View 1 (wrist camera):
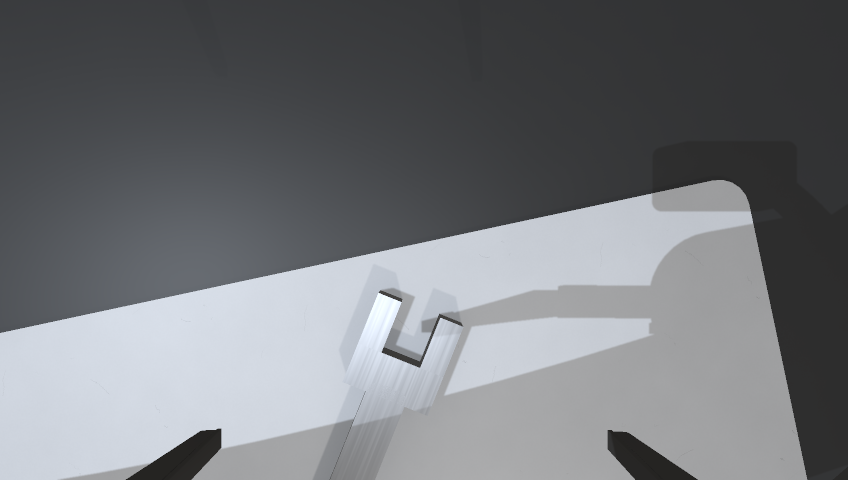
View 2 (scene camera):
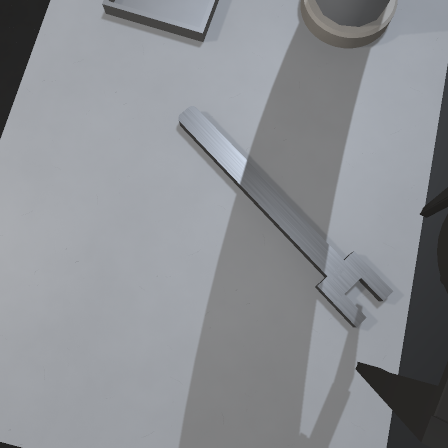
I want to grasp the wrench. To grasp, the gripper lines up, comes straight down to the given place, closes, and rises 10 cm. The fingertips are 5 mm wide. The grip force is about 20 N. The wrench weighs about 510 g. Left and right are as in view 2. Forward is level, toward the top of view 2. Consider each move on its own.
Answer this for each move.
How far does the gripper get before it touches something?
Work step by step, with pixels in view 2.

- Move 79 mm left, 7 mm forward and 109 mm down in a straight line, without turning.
Path of the gripper's tip: (393, 287) to (258, 288)
Height above the table: 107 mm to -2 mm
After 118 mm, a finger hits the wrench at (297, 230).
Answer: About 118 mm

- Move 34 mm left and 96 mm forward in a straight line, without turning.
Path of the gripper's tip: (393, 287) to (334, 147)
Height above the table: 107 mm to 107 mm
Nothing is in the way.
Answer: All the way

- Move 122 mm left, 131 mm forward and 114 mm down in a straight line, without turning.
Path of the gripper's tip: (393, 287) to (209, 155)
Height above the table: 107 mm to -6 mm
After 200 mm, a finger hits the table at (193, 211).
Answer: About 200 mm
